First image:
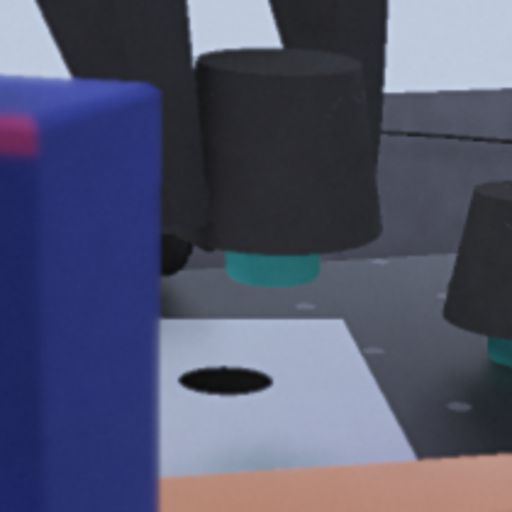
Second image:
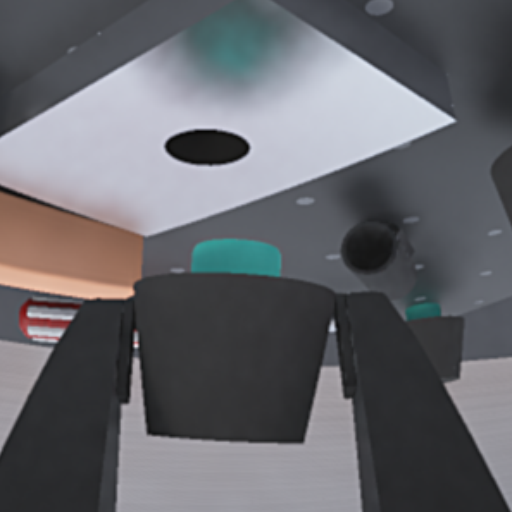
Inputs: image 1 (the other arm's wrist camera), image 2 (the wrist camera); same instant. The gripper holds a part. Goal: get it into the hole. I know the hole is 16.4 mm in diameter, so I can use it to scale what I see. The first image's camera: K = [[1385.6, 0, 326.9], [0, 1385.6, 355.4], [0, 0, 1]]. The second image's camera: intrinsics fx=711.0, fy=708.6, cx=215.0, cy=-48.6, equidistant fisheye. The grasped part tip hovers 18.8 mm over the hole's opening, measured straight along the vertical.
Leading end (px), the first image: x=272, y=273
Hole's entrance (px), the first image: x=225, y=380
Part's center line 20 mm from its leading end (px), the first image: x=276, y=156
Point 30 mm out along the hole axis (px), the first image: x=229, y=207
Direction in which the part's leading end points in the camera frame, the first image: [-0.04, 0.93, 0.36]
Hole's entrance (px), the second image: x=207, y=148
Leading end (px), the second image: x=237, y=250
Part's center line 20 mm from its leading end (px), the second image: x=230, y=356
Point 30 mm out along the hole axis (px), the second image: x=204, y=301
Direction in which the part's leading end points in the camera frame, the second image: [0.07, -0.77, 0.63]
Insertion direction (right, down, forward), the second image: [0.01, -0.74, 0.67]
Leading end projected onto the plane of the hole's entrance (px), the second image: x=236, y=159
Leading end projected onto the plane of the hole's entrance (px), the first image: x=269, y=379
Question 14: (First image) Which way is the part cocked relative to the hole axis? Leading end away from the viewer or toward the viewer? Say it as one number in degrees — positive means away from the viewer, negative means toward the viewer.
4
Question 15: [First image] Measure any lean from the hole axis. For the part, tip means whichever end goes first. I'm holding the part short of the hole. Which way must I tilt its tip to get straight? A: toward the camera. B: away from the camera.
A
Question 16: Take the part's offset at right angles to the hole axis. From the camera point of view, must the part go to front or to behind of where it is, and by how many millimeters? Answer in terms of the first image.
To front, 1.0 mm
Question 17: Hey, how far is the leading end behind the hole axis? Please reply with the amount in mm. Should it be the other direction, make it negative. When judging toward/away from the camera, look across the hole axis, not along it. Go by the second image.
5.1
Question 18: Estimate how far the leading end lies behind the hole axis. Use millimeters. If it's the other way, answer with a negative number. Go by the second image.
5.1
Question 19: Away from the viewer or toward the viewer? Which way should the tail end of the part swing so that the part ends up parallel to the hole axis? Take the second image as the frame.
Toward
